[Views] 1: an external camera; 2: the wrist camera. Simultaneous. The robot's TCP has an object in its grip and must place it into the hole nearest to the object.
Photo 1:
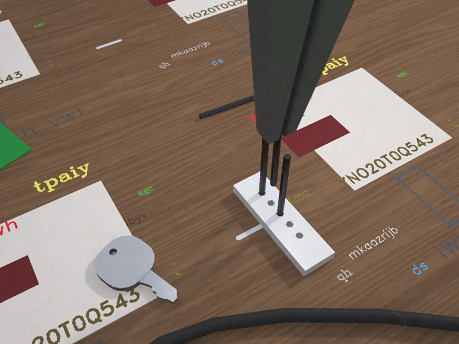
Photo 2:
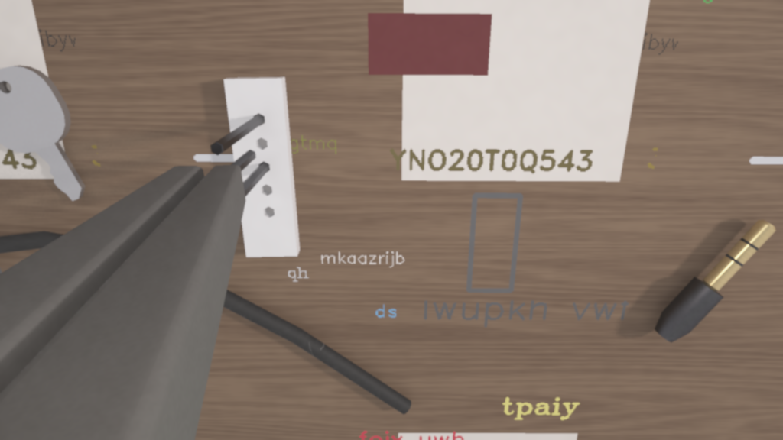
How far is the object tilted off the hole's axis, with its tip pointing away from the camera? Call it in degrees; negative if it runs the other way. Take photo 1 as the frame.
0.0
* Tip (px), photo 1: (273,184)
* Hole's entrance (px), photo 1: (270,203)
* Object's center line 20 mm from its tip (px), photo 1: (275,158)
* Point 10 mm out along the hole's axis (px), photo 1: (272,191)
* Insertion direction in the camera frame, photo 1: [0.01, 0.65, 0.76]
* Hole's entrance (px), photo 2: (261,143)
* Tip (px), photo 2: (250,154)
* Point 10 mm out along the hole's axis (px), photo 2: (254,150)
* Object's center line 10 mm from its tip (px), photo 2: (242,162)
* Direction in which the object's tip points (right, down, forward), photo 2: [0.00, -0.35, 0.94]
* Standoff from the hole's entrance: 15.6 mm
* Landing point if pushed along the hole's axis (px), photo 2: (262,144)
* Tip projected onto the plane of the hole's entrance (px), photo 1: (271,202)
